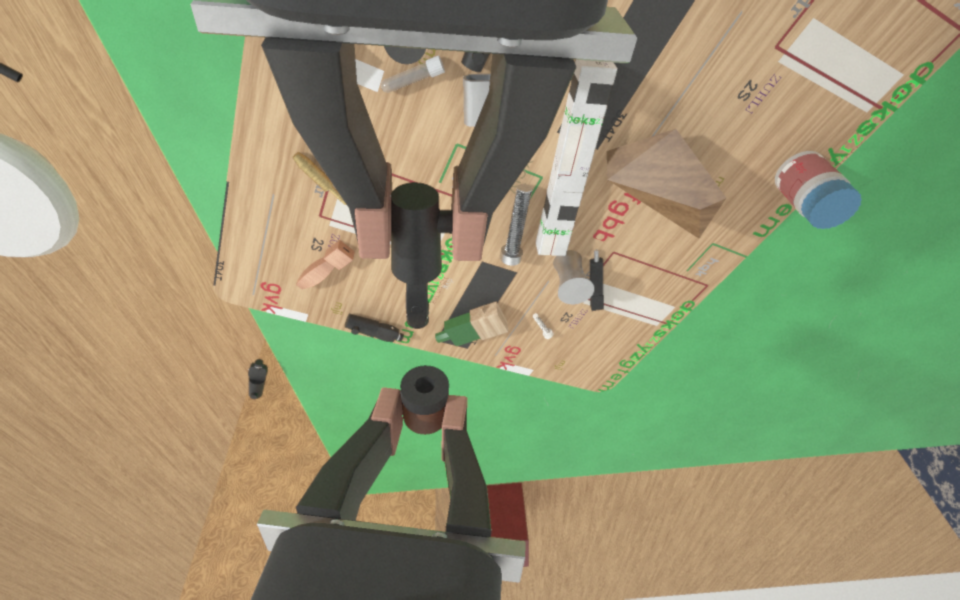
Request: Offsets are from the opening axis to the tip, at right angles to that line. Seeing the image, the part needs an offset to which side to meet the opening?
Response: The right
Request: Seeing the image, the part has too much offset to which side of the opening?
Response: The left
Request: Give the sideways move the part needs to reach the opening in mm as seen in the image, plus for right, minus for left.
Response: +1.7 mm
